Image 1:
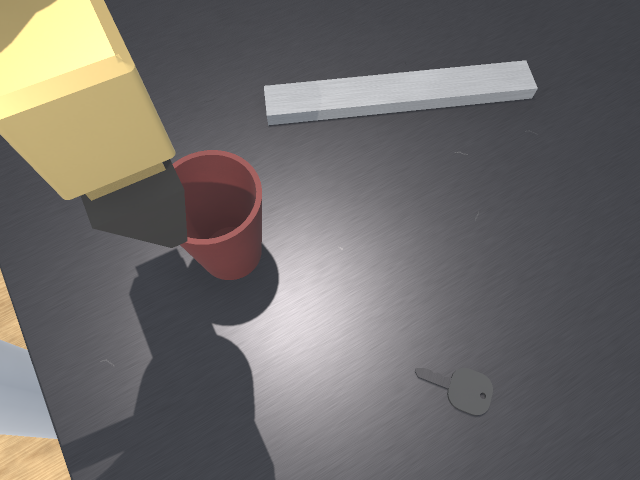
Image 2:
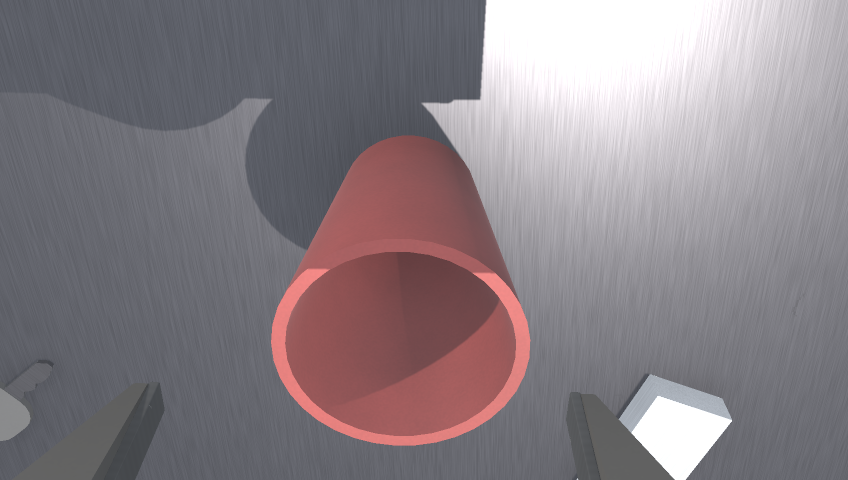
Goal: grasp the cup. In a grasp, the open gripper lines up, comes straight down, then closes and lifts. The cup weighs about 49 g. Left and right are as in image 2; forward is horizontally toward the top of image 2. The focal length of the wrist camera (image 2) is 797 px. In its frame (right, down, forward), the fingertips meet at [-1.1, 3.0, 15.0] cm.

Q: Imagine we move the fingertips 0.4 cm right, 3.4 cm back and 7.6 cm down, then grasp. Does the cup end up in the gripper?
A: Yes.

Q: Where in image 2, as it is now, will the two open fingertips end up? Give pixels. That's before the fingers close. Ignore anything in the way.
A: [272, 309] and [532, 315]

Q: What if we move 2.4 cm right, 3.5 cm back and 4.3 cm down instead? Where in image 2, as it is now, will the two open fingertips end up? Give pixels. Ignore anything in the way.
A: [329, 389] and [626, 396]
